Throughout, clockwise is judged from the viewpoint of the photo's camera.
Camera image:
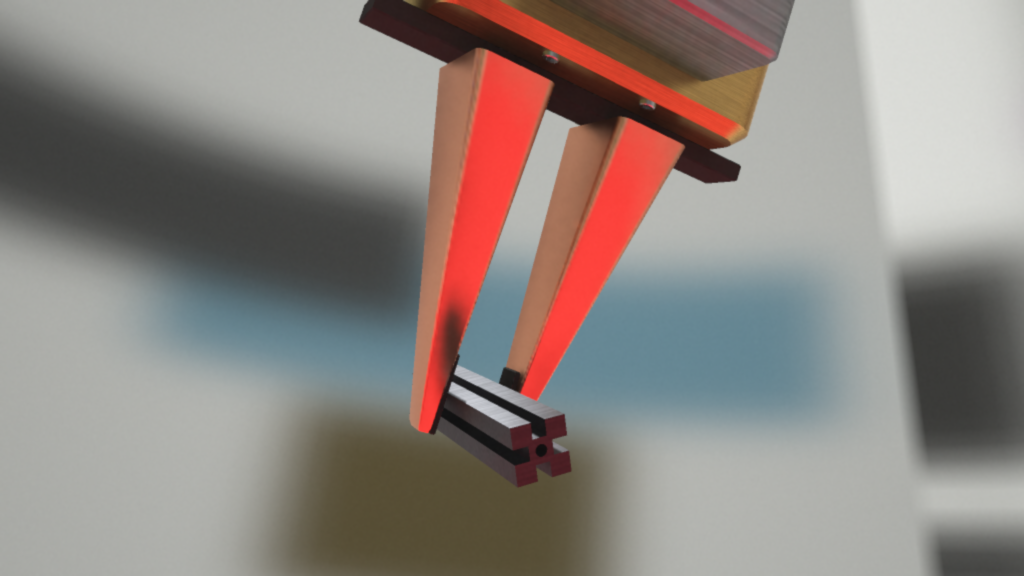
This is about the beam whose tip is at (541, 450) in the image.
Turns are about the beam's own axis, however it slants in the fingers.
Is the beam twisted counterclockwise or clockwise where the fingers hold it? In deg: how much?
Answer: 27° counterclockwise
